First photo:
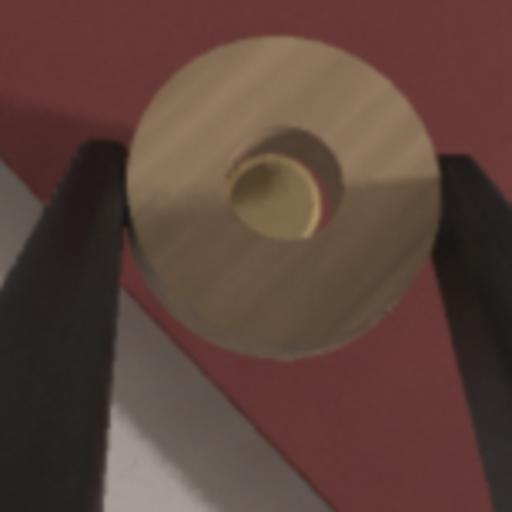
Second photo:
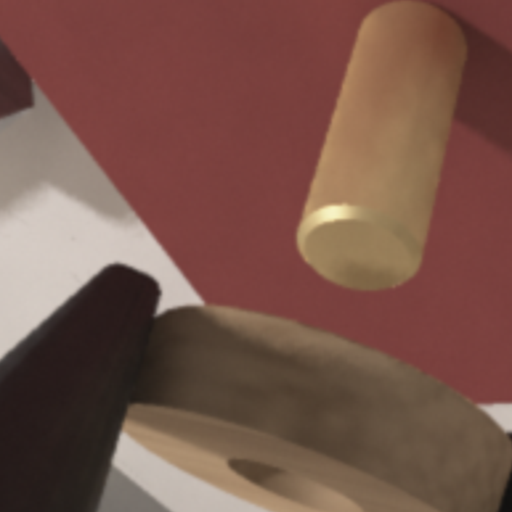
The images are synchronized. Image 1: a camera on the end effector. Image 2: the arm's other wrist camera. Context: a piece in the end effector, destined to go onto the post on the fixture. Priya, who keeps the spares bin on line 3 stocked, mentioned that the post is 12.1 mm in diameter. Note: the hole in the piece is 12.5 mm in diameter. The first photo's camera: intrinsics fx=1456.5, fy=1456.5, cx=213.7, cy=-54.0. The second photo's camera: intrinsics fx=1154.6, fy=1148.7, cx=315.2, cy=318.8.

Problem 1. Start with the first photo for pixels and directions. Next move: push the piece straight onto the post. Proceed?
Not yet. Swing the piece's back end 3 degrees to the left and 18 degrees toward the bottom of the picture, pivoting on its leading end. Move the piece 1 mm to the right. Then slide it straight on.
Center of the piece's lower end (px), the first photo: [274, 206]
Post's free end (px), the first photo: [271, 204]
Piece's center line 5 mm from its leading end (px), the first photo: [280, 193]
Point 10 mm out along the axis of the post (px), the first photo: [278, 206]
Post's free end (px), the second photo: [356, 255]
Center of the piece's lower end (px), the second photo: [331, 393]
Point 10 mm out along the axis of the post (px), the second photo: [334, 339]
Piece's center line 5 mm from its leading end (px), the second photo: [311, 446]
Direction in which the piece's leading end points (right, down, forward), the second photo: [0.35, -0.88, 0.32]
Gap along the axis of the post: 16 mm
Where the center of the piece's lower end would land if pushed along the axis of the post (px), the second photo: [365, 259]
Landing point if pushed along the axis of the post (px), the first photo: [264, 204]
